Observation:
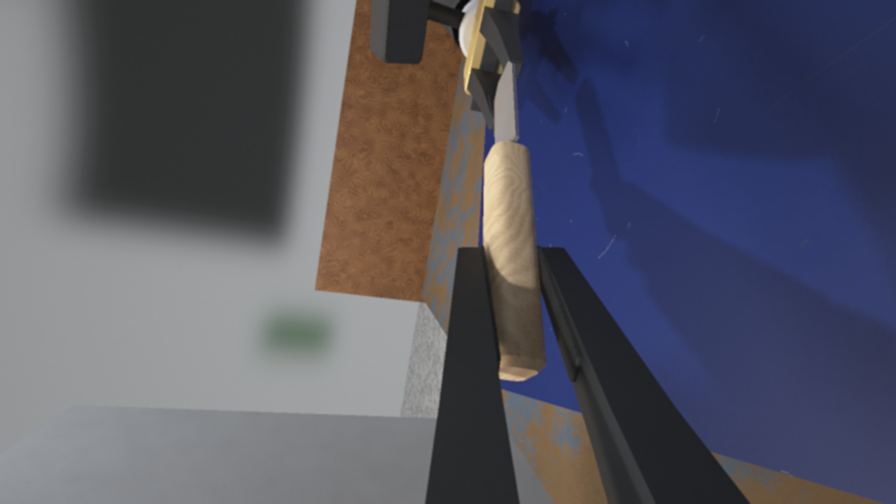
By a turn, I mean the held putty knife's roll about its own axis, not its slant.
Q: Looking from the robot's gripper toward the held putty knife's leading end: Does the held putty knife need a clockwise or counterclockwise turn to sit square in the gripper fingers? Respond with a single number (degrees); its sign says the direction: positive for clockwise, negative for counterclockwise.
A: -16

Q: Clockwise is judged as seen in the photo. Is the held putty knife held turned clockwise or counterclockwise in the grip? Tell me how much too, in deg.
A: 16° clockwise

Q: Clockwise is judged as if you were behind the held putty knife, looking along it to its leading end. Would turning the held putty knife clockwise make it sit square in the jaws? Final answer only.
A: no
